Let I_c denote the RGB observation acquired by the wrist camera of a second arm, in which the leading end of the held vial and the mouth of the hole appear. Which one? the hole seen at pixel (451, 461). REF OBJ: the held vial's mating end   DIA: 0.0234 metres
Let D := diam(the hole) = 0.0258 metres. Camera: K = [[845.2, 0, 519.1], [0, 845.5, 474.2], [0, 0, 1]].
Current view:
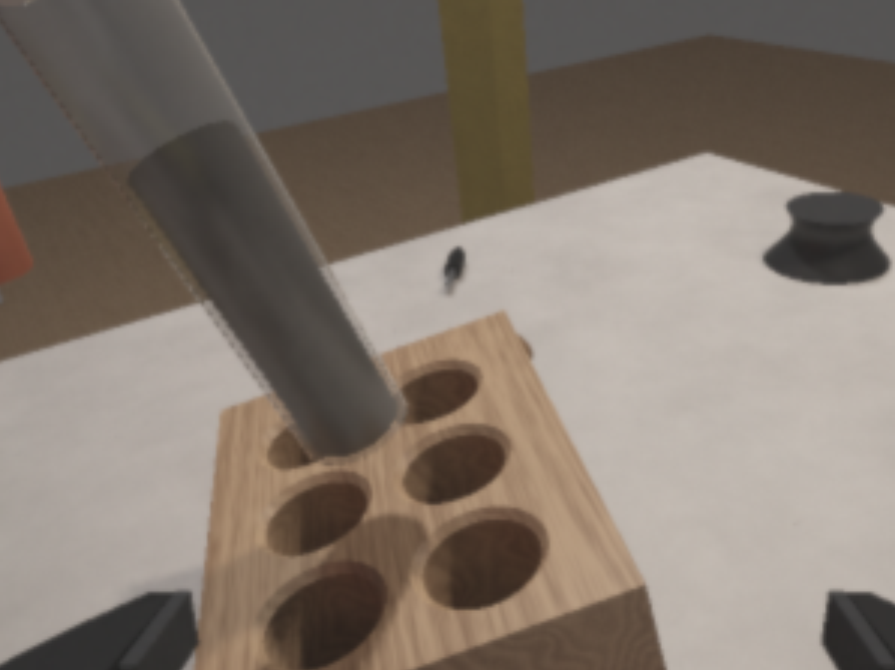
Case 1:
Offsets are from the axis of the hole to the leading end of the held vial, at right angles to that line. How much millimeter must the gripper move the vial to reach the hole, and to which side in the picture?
16.2 mm to the right
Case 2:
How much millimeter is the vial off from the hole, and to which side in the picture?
16.2 mm to the left
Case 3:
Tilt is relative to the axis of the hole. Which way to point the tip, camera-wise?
Toward the camera.
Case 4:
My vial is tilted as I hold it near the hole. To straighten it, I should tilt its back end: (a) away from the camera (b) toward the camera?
a
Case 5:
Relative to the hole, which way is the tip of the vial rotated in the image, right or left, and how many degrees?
Right, 6 degrees
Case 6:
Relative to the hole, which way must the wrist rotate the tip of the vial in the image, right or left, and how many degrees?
Left, 6 degrees
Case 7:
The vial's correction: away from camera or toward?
Away from the camera.
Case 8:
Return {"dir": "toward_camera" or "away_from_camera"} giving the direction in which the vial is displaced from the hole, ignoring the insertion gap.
{"dir": "toward_camera"}
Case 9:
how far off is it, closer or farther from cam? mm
closer, 8.2 mm
